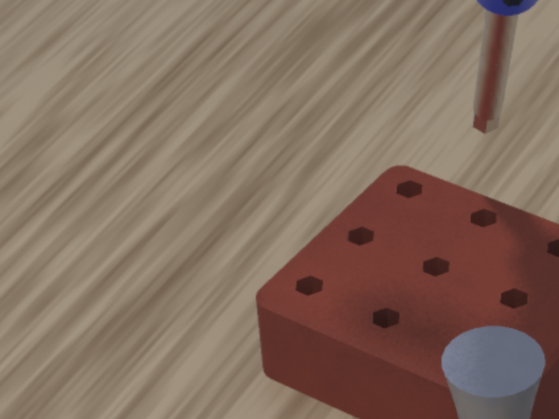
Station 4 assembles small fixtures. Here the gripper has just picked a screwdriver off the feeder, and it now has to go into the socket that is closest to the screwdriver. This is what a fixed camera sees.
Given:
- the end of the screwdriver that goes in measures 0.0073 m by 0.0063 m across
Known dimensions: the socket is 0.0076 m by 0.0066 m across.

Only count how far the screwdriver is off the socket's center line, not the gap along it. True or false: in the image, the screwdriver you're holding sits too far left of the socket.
False

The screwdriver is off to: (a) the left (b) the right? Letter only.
b

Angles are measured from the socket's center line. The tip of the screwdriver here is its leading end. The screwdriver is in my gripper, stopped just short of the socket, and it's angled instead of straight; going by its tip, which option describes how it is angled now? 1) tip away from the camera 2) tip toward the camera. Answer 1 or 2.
1

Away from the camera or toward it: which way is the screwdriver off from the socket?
away

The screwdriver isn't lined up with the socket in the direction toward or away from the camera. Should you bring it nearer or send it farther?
Nearer

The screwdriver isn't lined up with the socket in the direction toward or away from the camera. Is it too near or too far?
Too far

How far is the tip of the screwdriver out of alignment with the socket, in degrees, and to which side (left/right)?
3.5 degrees, left

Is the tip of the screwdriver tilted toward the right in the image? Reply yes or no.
no

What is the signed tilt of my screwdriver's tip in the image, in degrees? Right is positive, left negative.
-3.5°
